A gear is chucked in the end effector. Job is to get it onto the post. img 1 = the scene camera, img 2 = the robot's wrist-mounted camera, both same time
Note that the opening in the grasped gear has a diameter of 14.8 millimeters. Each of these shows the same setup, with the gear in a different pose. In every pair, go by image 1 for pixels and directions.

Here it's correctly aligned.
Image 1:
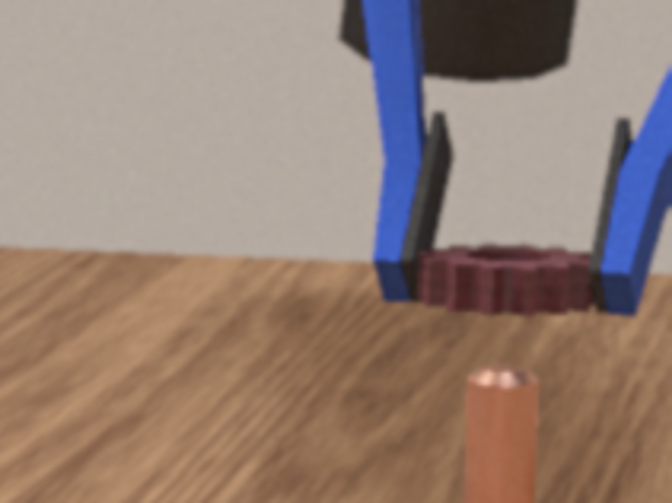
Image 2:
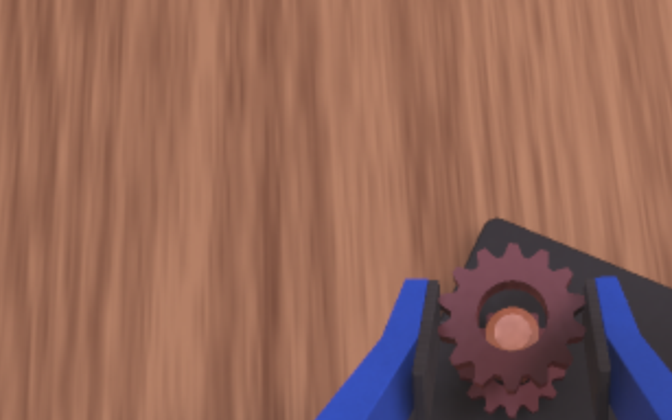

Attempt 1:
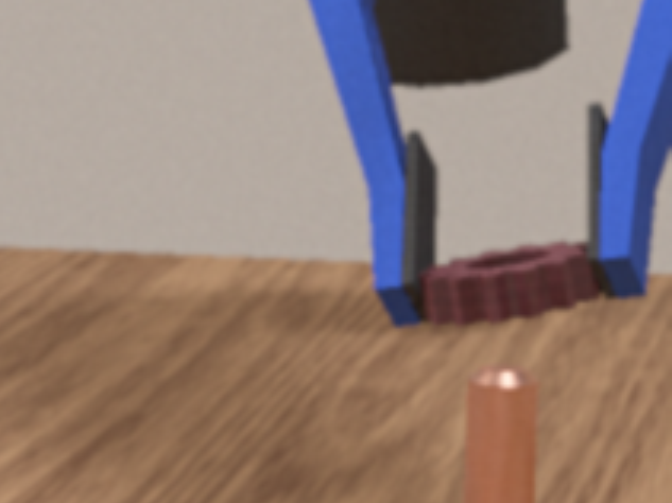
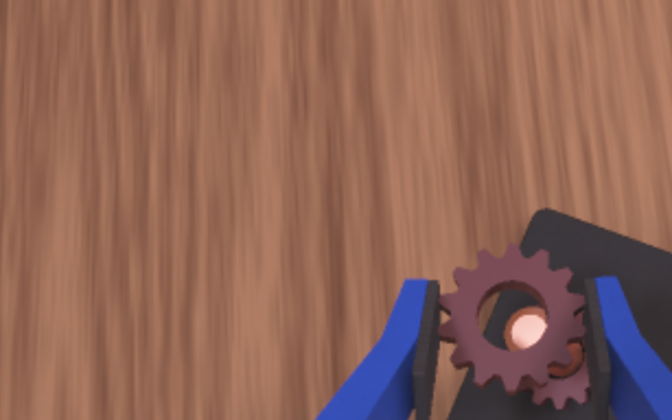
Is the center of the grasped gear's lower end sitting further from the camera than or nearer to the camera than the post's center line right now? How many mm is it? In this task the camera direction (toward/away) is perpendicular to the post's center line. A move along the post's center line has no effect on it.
1.1 mm nearer
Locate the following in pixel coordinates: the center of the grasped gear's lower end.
(515, 306)
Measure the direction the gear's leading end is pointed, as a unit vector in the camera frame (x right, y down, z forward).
[0.20, 0.97, 0.14]

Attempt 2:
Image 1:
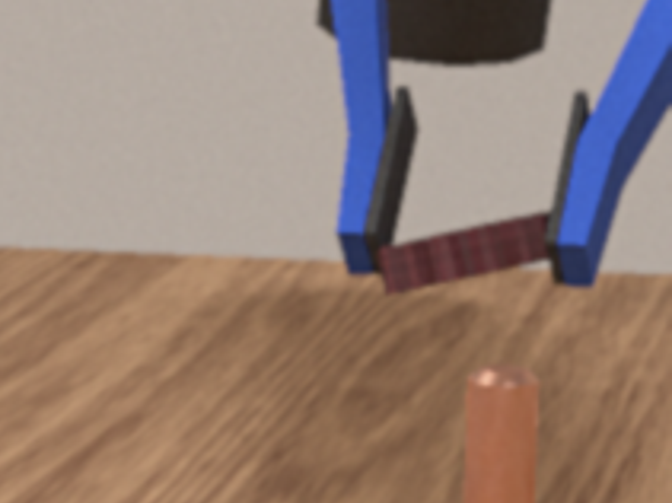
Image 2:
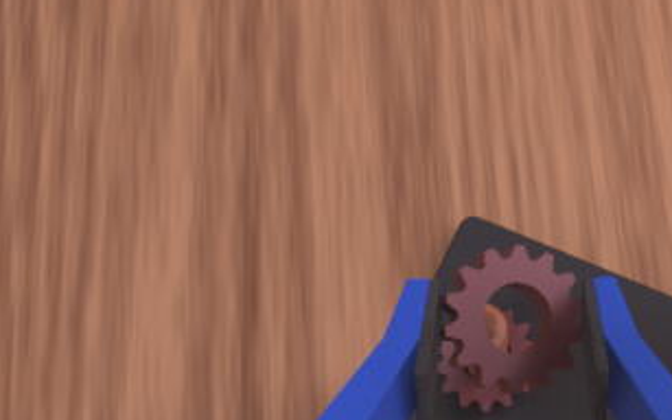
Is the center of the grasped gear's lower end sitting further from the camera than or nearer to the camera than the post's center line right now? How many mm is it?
2.8 mm further
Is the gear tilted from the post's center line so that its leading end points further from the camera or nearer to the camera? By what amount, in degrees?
9 deg nearer
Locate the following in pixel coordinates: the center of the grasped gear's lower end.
(472, 276)
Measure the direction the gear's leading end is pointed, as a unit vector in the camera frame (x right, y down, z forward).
[0.21, 0.98, -0.02]

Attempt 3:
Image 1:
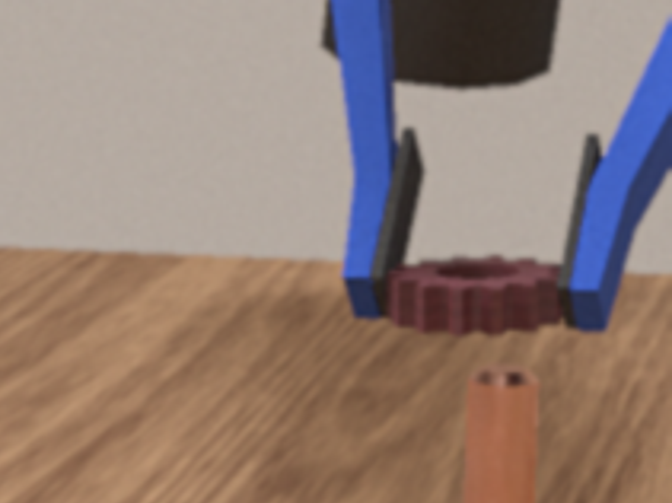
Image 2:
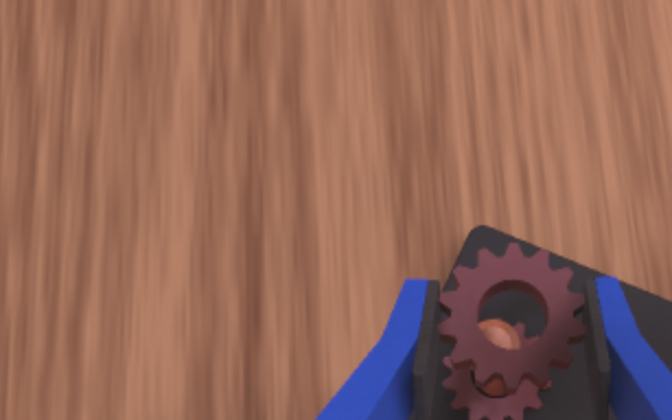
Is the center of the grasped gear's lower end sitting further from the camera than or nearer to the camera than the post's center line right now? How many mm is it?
2.3 mm nearer
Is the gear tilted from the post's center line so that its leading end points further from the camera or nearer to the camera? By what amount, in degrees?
3 deg further
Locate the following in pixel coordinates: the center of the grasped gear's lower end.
(477, 318)
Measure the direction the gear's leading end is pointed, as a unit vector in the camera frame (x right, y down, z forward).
[0.06, 0.97, 0.22]
